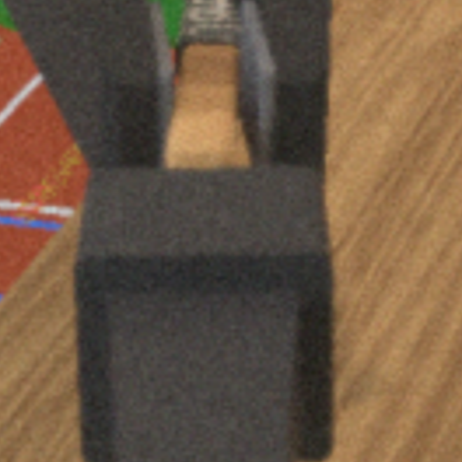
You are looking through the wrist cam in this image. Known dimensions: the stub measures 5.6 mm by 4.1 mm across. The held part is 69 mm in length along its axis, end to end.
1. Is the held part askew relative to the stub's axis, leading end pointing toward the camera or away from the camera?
Toward
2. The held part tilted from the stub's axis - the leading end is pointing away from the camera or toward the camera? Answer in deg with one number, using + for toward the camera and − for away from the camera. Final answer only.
2
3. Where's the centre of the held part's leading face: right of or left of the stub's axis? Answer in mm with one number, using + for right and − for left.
1
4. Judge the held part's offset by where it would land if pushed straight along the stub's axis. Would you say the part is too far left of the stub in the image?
No
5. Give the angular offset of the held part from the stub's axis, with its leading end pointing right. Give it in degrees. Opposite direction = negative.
-2
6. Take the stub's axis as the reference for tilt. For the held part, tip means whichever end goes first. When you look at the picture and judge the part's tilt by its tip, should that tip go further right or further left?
The tip should go further right.
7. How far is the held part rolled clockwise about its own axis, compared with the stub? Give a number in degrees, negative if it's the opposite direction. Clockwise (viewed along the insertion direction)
-2
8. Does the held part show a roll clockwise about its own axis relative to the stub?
No
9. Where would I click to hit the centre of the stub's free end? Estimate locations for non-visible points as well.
[199, 165]
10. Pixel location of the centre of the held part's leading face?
[206, 265]
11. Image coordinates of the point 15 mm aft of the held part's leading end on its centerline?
[205, 356]
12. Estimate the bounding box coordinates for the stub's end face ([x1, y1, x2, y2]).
[175, 151, 222, 180]
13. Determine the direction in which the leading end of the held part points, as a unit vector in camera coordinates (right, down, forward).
[-0.04, -0.33, 0.94]
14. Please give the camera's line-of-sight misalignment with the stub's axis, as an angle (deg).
19°
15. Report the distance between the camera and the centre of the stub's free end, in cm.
19.6 cm
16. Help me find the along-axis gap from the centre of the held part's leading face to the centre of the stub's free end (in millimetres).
22 mm
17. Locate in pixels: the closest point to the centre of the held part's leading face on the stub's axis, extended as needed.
[187, 262]
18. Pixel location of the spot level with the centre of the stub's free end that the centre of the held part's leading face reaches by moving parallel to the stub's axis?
[216, 168]
